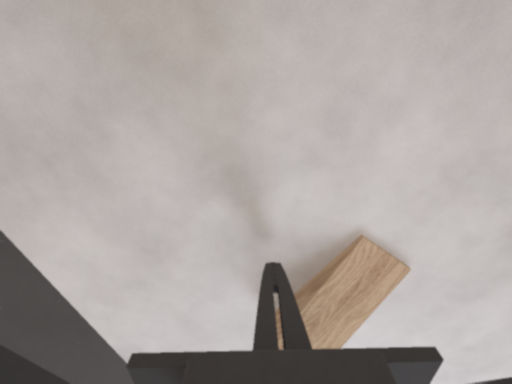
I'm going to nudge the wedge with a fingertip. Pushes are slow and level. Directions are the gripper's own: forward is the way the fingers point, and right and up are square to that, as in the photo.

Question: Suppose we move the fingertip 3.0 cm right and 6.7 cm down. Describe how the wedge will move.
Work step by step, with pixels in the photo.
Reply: The push goes from (272, 265) to (310, 328).
In the photo, it goes mostly down.
The center of mass is at (324, 313).
The push's line passes left of the center of mass.
Pushing down, left of the center of mass, turns it counterclockwise.
Answer: It slides, and turns counterclockwise by about 30° (seen from above).
